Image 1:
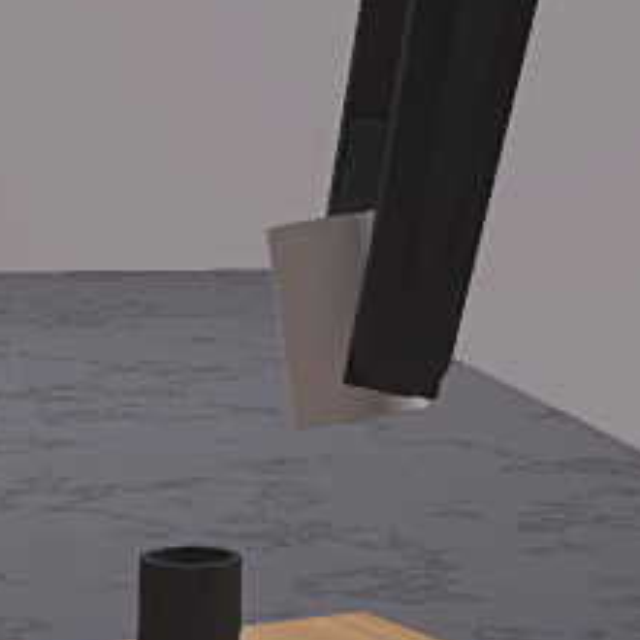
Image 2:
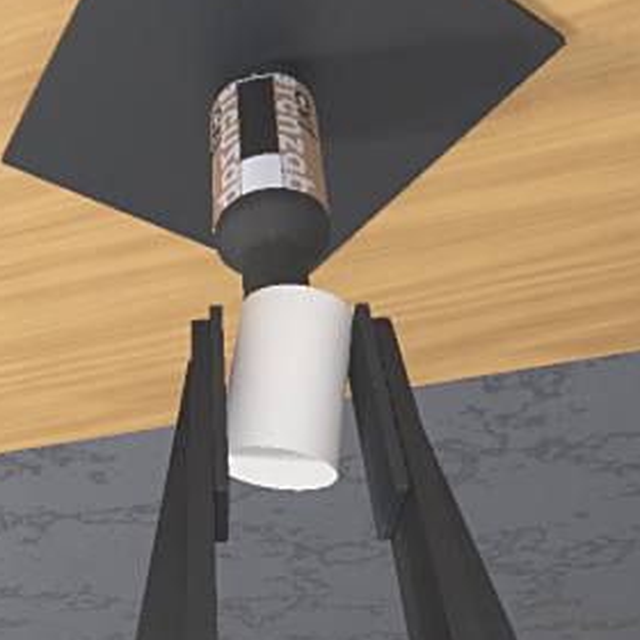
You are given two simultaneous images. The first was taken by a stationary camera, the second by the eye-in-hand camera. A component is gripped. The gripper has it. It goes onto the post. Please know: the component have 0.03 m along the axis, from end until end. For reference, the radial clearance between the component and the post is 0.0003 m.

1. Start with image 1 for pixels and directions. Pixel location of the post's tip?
(190, 555)
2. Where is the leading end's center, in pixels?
(360, 419)
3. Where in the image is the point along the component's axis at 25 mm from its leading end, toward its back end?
(336, 253)
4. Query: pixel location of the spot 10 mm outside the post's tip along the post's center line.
(192, 486)
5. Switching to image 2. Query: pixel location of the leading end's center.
(296, 314)
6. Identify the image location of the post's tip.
(278, 313)
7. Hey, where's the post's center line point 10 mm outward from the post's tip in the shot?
(280, 350)
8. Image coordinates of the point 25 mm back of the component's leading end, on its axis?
(279, 441)
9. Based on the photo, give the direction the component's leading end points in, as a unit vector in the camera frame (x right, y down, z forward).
[0.17, -0.90, 0.40]
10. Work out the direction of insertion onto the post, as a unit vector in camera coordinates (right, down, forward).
[0.00, -0.86, 0.51]
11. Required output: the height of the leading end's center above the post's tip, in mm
19.2 mm
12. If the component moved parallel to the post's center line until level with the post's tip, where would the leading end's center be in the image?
(289, 235)
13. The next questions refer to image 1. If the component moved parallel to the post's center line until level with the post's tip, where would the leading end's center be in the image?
(357, 549)
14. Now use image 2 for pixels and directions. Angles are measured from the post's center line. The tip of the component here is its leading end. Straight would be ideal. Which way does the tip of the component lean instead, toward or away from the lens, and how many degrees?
Toward the lens, 6°
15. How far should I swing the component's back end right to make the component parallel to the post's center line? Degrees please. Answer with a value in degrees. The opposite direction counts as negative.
11
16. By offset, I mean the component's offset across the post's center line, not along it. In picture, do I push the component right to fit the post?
No
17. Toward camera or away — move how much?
24.9 mm away from the camera.
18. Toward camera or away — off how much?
24.9 mm toward the camera.
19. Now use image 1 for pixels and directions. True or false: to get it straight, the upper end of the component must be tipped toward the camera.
True
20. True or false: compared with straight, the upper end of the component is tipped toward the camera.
False
